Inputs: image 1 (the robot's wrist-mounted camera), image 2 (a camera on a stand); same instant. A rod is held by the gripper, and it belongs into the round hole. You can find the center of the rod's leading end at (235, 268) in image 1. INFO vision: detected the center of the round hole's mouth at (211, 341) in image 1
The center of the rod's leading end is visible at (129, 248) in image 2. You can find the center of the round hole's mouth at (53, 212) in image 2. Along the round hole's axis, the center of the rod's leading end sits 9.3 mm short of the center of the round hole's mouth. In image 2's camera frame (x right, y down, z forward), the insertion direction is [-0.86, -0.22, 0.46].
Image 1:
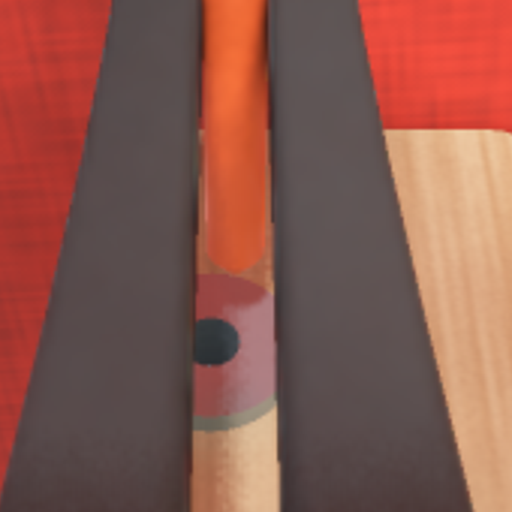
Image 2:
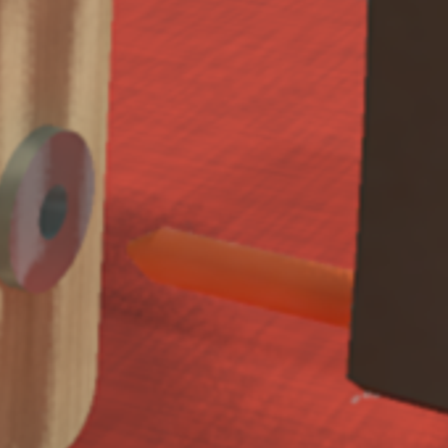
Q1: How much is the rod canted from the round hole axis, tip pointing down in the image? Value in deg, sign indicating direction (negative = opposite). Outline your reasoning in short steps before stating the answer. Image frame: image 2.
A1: Tip at (129, 248)
20 mm back along its center line: (334, 296)
If it were straight, that would be at (334, 299)
The difference has a component of 3.1 px up in the image
At about 11.68 px/mm, that's 3.1 / 11.68 = 0.3 mm
Its back end leans asin(0.3 / 20) = 1° that way, so its tip points down in the image
Answer: 1

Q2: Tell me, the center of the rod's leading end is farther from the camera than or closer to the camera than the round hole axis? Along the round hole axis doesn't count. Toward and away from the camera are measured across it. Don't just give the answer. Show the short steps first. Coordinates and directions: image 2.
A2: Image 2: tip at (129, 248), round hole at (53, 212)
Image 1: tip at (235, 268), round hole at (211, 341)
Let g be the gap along the axis, d the offset away from image 2's camera, and s the offset downward in image 2
s ≈ 1.5 mm
In image 2 it looks 7.4 mm out along the axis: 0.89 g + 0.46 d = 7.4
In image 1 it looks 2.2 mm across the axis (right is positive): -0.9 d + 0.44 s = 2.2
Solving: g = 9.2 mm, d = -1.7 mm
Answer: Closer
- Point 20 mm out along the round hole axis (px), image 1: (208, 189)
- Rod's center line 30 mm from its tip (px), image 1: (235, 10)
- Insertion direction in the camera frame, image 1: [0.00, 0.80, 0.60]
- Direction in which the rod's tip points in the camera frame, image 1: [0.00, 0.79, 0.61]
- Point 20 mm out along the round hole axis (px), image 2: (248, 260)
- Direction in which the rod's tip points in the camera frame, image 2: [-0.86, -0.21, 0.47]
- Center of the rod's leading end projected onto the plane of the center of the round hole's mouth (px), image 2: (41, 225)
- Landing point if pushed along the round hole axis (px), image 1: (235, 335)
